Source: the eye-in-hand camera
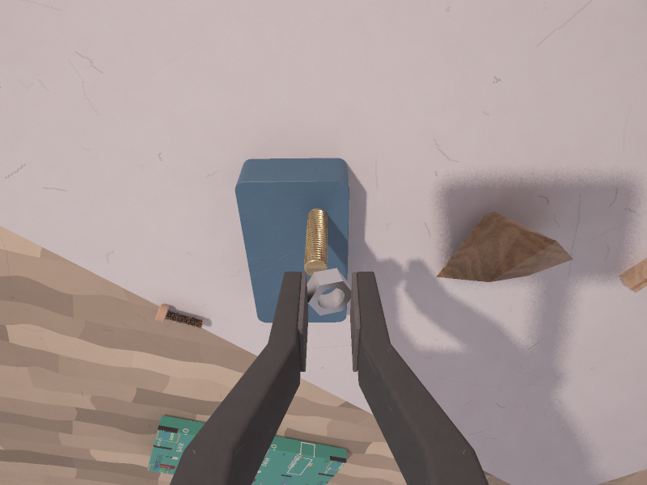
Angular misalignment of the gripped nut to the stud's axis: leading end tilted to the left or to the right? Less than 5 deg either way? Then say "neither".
left
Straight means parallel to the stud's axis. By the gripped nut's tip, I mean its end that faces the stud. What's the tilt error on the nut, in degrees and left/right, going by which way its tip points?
16.2° left
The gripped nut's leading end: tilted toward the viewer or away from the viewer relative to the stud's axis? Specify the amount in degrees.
away, 3.0 deg
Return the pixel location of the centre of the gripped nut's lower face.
[325, 284]
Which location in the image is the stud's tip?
[315, 269]
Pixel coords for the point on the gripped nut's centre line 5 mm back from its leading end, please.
[329, 294]
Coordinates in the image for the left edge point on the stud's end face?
[304, 268]
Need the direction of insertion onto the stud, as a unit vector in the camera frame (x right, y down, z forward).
[0.00, -0.63, 0.78]
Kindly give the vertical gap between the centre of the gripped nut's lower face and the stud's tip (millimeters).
7.8 mm
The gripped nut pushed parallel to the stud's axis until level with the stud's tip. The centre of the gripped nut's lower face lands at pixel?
[325, 268]
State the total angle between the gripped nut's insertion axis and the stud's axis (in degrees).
16.4 deg
